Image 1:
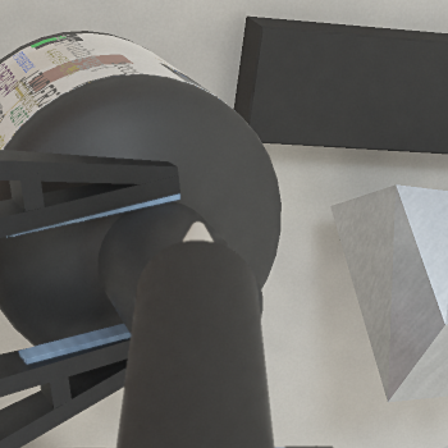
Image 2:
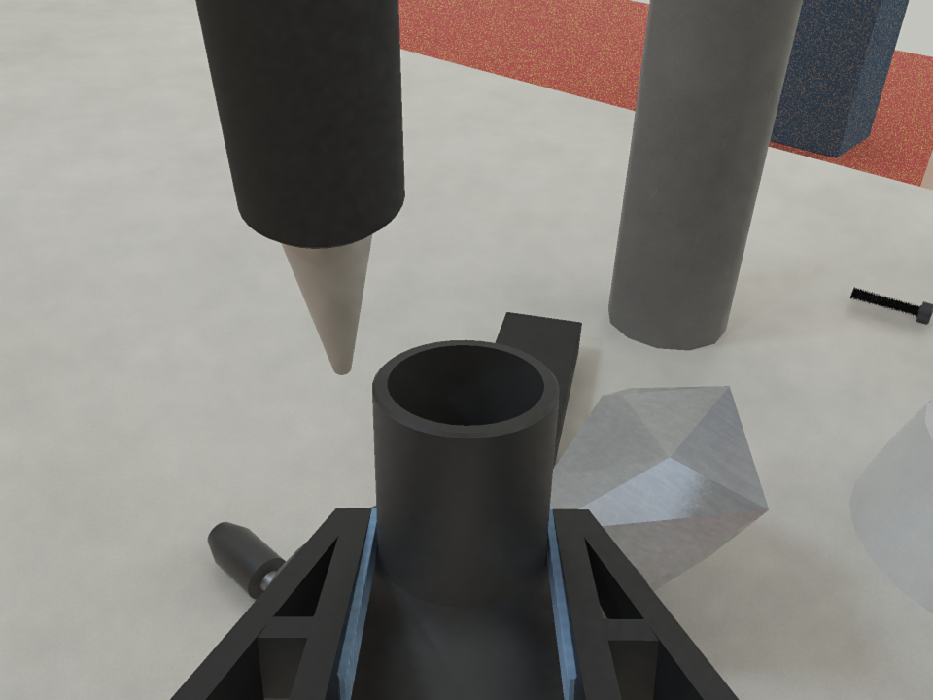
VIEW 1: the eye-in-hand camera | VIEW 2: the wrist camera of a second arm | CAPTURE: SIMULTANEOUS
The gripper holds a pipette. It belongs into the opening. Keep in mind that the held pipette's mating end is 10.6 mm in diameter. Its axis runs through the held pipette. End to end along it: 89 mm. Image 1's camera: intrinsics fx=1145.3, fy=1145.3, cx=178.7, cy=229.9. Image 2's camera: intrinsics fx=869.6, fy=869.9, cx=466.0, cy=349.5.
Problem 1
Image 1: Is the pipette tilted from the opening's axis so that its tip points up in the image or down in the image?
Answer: Up
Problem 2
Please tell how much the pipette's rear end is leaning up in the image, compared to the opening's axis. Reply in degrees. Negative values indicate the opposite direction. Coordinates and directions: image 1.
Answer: -2.0
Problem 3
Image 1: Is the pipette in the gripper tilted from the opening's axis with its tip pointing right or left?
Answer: Right
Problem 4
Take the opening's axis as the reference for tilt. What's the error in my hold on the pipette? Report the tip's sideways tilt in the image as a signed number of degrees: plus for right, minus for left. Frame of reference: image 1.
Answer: 17.3°
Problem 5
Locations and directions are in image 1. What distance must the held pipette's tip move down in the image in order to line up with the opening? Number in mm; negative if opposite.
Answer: 14.5
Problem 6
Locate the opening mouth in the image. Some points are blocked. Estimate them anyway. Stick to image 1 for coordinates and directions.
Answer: [198, 313]
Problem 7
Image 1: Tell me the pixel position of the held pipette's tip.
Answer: [198, 228]
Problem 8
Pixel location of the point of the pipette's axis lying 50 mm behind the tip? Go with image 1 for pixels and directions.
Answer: [196, 389]
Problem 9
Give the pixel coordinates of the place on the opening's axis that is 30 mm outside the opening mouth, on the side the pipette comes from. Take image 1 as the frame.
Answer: [264, 398]
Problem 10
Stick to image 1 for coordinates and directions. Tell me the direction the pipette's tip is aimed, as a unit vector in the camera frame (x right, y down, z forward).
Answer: [0.02, -0.36, 0.93]
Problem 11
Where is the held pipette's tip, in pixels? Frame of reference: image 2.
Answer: [342, 368]
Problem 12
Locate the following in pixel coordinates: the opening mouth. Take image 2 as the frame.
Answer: [465, 382]
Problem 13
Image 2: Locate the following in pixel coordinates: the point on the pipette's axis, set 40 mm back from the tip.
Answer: [304, 45]
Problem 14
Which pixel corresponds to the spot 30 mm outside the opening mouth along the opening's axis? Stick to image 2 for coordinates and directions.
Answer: [471, 125]
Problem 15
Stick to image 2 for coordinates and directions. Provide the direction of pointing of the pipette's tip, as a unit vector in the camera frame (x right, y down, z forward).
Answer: [-0.02, 0.69, 0.72]
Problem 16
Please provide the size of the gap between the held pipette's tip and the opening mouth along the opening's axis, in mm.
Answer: 1.0 mm
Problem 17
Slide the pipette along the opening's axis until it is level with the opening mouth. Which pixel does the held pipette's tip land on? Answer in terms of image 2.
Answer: [342, 375]
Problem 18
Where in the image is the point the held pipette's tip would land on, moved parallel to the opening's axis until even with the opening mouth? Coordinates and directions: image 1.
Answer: [196, 226]
